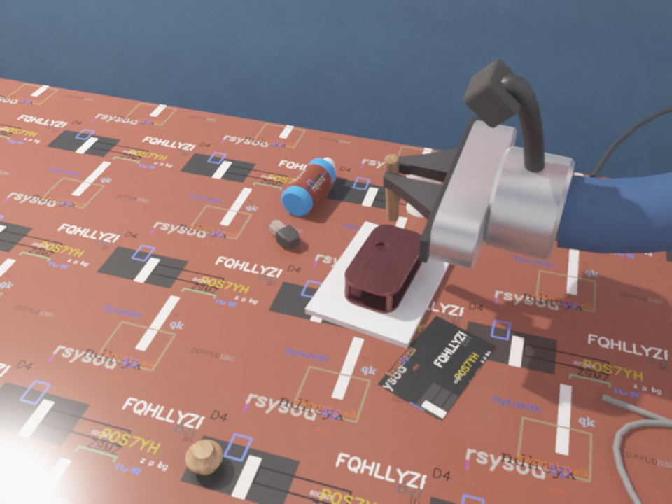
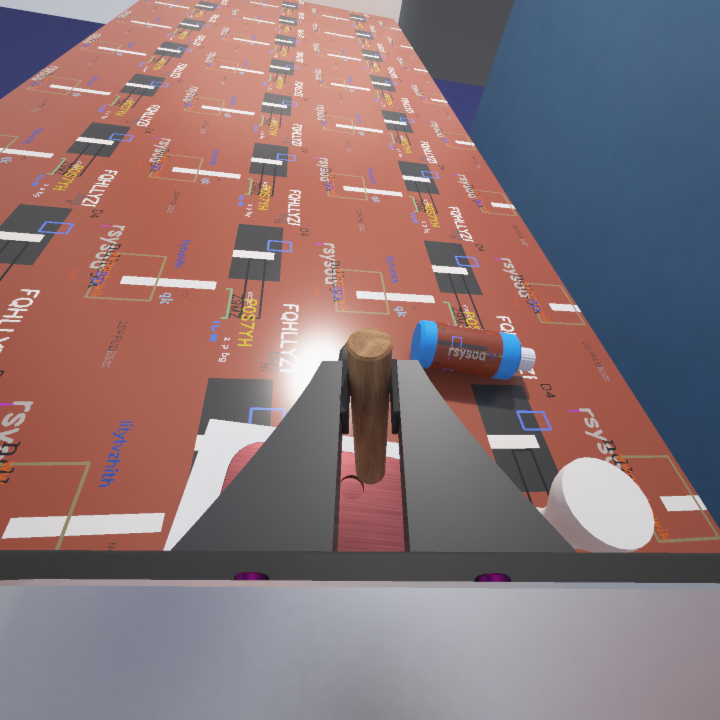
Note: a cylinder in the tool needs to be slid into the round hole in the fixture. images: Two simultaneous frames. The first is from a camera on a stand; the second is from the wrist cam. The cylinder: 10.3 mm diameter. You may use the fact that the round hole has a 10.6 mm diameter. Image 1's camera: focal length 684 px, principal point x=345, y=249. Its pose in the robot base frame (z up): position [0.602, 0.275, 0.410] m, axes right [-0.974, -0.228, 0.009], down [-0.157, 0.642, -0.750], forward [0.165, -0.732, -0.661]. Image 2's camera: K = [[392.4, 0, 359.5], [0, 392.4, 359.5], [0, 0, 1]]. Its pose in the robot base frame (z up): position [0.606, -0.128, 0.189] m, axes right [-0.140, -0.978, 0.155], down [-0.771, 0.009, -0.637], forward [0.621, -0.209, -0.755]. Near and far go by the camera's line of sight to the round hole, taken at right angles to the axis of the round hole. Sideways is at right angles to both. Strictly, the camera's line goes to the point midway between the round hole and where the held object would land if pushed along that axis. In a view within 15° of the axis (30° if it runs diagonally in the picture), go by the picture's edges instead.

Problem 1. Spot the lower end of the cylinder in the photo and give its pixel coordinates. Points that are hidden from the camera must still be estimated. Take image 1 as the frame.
x=392, y=217
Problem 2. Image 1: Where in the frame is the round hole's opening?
x=382, y=246
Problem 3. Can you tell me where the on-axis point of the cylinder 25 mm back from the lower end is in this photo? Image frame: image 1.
x=392, y=196
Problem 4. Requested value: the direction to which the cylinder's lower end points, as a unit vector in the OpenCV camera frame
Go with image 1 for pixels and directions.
[0.07, 0.63, 0.77]
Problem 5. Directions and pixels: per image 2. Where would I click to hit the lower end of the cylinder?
x=370, y=471
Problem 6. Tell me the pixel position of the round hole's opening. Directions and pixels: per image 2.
x=351, y=487
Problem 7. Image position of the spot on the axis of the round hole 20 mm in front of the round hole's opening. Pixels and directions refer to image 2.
x=359, y=466
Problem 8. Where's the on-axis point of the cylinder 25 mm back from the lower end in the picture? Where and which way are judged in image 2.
x=370, y=434
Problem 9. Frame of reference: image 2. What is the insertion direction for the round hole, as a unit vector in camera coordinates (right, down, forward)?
[-0.16, 0.64, 0.76]
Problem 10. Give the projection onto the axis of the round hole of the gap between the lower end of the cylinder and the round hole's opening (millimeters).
32.0 mm
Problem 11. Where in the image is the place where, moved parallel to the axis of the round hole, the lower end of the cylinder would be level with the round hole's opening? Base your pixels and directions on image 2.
x=356, y=503
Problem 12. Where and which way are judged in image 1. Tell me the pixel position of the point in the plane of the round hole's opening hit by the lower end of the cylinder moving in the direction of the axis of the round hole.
x=390, y=246
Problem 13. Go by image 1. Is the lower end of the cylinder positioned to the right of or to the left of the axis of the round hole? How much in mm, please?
Right, 7.3 mm
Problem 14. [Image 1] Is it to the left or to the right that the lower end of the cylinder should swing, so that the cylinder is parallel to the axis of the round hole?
Left
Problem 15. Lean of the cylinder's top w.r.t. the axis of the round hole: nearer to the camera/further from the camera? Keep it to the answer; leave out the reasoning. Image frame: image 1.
Nearer
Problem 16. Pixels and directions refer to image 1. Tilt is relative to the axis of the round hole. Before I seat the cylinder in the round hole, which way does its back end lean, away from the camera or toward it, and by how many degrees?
Toward the camera, by 10 degrees.
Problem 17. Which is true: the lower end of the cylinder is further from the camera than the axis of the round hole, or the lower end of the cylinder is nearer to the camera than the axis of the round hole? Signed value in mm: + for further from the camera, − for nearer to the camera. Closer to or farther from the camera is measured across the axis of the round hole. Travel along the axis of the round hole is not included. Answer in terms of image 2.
-5.8
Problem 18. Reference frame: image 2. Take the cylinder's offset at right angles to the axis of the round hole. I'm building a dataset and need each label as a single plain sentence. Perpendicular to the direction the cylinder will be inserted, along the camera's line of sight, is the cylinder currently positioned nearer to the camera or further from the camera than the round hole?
It is positioned nearer to the camera.
